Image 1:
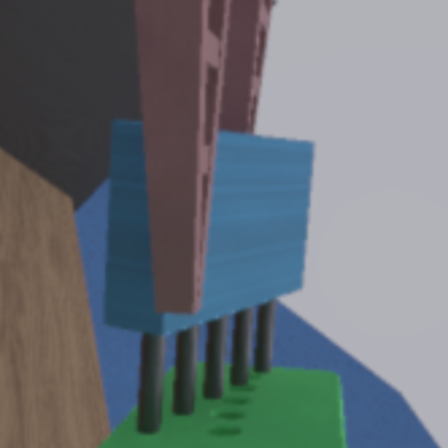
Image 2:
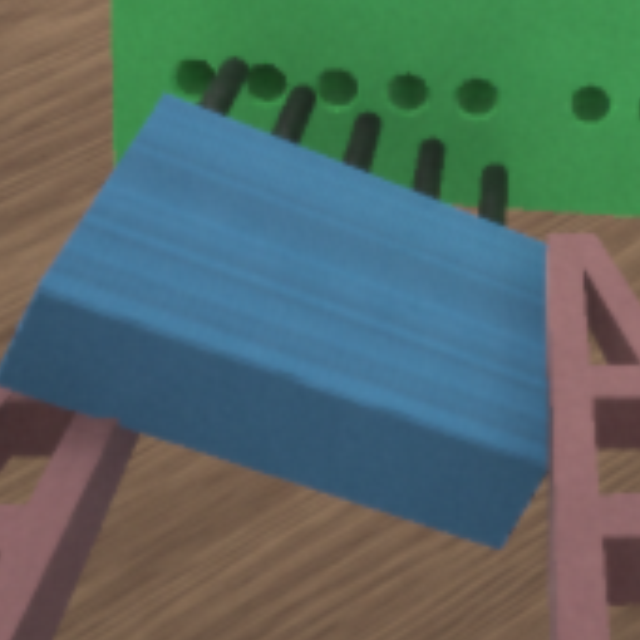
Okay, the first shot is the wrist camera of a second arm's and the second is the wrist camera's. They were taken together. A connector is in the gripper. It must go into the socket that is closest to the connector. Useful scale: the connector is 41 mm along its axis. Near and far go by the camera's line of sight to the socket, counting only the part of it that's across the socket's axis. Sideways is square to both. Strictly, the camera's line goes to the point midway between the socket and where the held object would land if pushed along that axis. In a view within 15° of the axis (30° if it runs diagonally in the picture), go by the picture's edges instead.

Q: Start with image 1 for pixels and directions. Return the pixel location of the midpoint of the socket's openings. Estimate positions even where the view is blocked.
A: [235, 399]
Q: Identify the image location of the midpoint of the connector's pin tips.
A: [212, 396]
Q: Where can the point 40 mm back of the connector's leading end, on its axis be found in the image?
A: [230, 138]
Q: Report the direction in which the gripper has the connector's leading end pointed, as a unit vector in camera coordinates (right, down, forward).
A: [-0.10, 0.98, 0.15]
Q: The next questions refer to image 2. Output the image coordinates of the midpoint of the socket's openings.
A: [336, 89]
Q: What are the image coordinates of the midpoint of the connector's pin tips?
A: [368, 123]
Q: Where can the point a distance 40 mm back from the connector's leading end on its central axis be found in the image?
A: [285, 419]
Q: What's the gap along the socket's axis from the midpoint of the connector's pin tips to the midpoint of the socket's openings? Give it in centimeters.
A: 0.13 cm
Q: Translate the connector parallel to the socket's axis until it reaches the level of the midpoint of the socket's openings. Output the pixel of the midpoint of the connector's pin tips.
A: [370, 117]
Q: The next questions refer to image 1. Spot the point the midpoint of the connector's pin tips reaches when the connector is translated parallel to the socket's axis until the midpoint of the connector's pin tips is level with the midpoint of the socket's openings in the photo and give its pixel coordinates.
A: [212, 404]
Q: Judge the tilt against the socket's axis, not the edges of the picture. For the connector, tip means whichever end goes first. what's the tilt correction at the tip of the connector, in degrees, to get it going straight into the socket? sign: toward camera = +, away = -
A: +4.2°
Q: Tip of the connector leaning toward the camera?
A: No
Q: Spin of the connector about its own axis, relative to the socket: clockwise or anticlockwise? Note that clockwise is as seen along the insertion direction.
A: clockwise
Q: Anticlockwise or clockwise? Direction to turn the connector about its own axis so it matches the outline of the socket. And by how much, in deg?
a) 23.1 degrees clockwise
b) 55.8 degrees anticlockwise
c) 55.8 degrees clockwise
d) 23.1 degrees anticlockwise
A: d
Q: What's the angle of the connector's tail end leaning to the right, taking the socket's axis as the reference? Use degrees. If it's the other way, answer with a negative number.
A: -0.4
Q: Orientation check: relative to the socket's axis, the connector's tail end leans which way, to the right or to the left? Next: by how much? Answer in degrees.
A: left, 0.4 degrees
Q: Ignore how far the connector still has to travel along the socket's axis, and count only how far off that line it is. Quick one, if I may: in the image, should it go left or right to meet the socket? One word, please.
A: right
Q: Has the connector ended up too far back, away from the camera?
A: No
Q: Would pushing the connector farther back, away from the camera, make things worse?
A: No
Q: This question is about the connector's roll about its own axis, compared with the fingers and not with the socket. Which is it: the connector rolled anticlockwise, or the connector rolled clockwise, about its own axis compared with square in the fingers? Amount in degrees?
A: clockwise, 23.1 degrees
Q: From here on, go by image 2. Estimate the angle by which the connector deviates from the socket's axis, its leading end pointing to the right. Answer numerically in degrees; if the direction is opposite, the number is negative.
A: -3.9
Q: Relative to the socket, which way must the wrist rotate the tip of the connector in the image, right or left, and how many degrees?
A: Right, 3.9 degrees
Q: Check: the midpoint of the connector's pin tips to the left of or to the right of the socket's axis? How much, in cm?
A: right, 0.49 cm
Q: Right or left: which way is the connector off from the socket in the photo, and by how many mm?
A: Right, 4.9 mm
